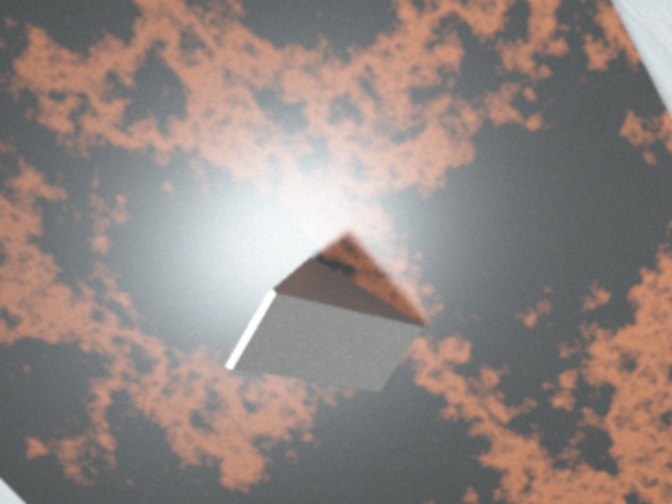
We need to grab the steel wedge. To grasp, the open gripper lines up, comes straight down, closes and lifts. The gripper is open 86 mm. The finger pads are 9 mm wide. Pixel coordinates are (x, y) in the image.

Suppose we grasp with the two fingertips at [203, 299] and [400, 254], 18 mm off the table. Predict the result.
It slips out as the fingers close.
